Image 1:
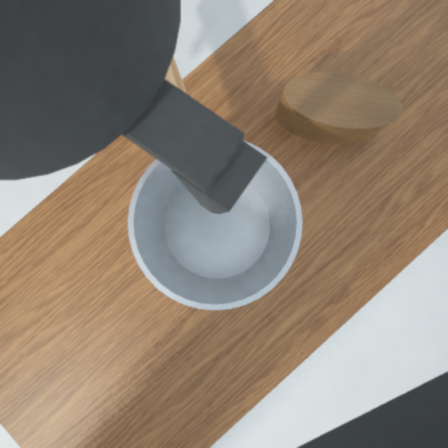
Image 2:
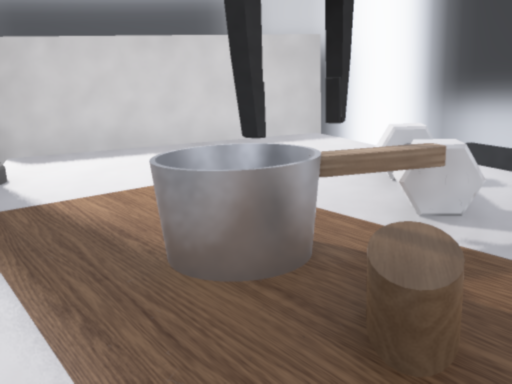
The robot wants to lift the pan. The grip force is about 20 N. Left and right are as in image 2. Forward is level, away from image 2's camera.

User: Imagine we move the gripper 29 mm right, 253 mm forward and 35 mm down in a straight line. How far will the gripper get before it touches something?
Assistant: All the way
